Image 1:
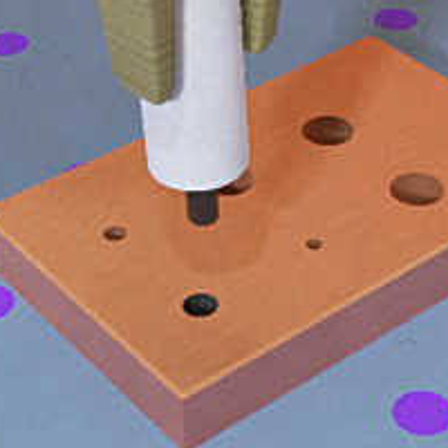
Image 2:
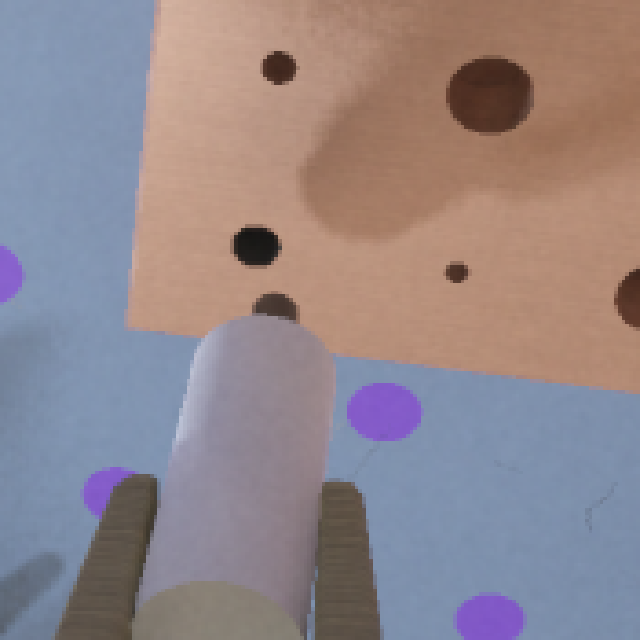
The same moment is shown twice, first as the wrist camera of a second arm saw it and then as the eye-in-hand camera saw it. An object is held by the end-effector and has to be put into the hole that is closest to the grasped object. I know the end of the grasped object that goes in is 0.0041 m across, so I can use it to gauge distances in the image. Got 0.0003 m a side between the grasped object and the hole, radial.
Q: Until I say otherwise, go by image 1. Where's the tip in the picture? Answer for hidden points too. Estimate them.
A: [203, 216]
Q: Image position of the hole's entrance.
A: [200, 305]
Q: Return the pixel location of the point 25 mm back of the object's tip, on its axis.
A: [188, 41]
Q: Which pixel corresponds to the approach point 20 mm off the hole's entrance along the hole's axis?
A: [192, 177]
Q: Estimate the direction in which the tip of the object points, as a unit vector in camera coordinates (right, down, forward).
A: [0.03, 0.76, 0.65]
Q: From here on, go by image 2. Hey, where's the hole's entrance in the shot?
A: [256, 246]
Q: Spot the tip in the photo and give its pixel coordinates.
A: [275, 311]
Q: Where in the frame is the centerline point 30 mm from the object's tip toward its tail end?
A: [230, 566]
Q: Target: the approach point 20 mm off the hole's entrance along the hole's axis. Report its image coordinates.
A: [236, 384]
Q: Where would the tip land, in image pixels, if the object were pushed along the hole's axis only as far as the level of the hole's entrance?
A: [285, 233]
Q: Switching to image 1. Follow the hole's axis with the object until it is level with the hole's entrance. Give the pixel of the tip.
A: [207, 289]
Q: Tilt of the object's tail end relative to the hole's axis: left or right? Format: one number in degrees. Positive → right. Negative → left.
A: -1.5
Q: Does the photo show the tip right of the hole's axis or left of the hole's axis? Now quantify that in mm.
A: right, 1.0 mm
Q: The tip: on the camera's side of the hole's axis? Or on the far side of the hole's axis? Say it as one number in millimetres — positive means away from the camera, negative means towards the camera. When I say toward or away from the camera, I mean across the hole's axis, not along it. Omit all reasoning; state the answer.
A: +2.9
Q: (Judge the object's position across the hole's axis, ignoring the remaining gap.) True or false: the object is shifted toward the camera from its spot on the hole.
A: False
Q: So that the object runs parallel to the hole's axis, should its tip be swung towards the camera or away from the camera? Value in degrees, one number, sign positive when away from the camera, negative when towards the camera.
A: -1.4
